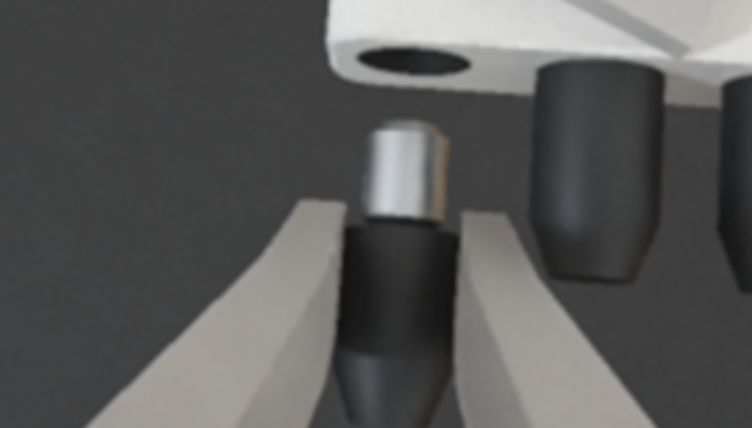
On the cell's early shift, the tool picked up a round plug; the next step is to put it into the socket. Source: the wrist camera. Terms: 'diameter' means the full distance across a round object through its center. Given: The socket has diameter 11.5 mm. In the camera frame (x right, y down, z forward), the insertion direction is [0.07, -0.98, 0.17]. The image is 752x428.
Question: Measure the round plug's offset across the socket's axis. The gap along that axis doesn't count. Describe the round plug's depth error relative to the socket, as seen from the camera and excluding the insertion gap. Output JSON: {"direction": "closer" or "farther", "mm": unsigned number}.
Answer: {"direction": "farther", "mm": 15.6}
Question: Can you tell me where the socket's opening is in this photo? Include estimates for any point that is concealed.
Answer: [413, 61]
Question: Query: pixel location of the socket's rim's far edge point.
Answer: [412, 73]
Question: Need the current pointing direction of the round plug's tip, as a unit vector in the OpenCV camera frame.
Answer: [0.07, -0.98, 0.17]
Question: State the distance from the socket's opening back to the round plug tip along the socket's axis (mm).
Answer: 4.8 mm
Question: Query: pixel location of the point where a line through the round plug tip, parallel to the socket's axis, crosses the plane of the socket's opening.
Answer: [411, 91]
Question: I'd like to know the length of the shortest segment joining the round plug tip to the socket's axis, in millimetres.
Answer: 15.6 mm
